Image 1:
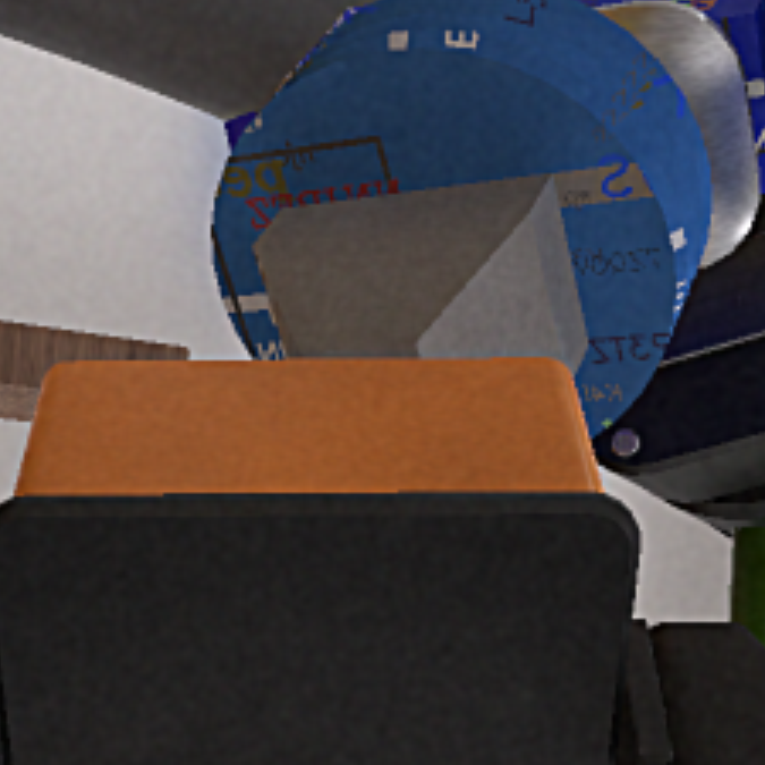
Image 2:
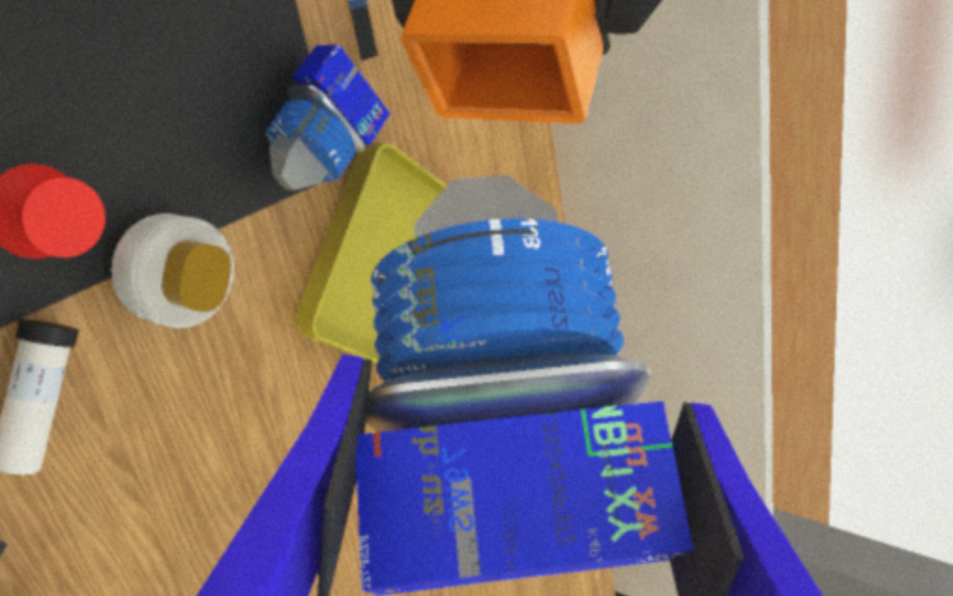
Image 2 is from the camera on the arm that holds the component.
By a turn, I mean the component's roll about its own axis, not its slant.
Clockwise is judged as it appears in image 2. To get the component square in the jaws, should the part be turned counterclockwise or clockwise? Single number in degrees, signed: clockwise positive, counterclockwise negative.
7
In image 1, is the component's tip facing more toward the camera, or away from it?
Toward
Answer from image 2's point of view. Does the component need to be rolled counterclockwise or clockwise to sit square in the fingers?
Clockwise
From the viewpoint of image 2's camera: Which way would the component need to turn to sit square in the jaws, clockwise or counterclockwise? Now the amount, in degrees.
7° clockwise
